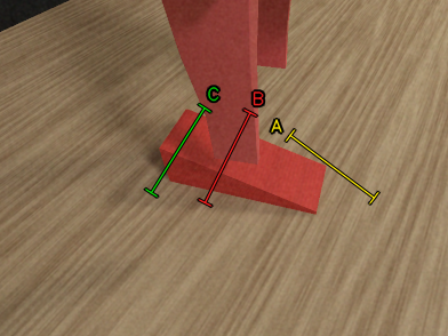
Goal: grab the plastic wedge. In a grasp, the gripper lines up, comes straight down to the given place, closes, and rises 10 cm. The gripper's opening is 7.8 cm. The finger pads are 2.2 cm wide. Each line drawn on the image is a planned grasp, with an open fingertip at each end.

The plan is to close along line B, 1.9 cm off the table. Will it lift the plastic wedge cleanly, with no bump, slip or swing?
Yes
